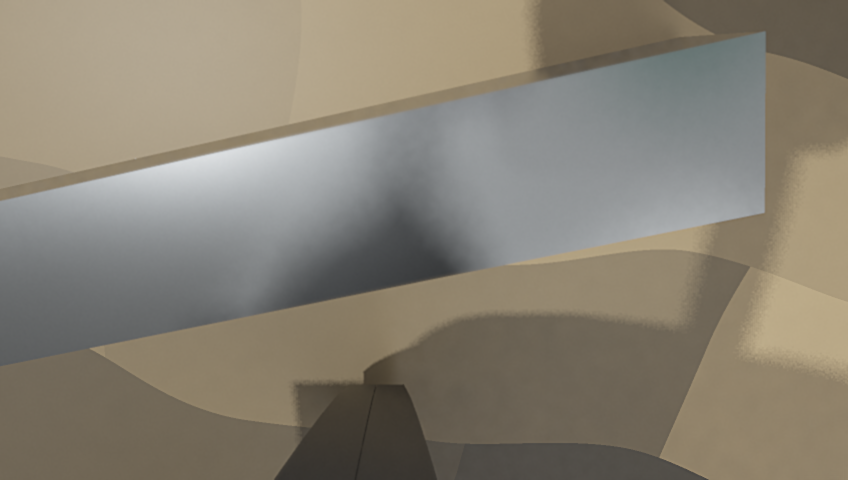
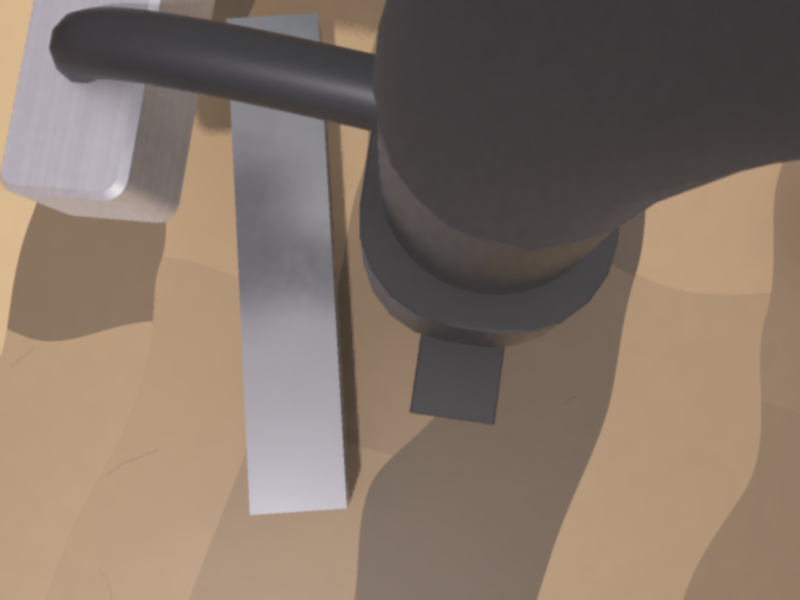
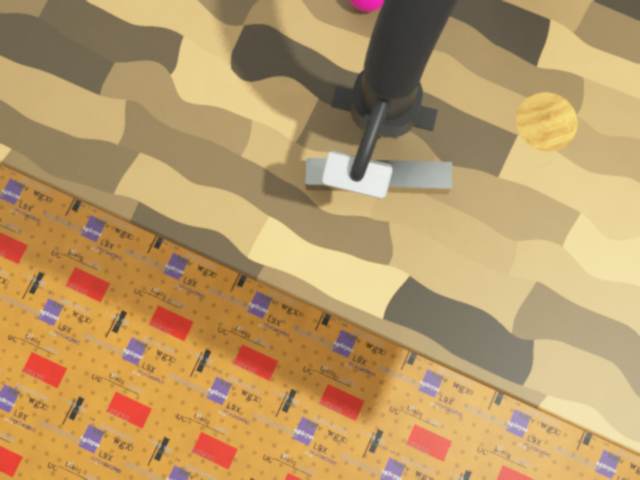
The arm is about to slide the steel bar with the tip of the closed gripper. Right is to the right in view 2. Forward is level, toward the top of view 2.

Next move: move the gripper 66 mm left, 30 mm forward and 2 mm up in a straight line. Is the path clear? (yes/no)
no
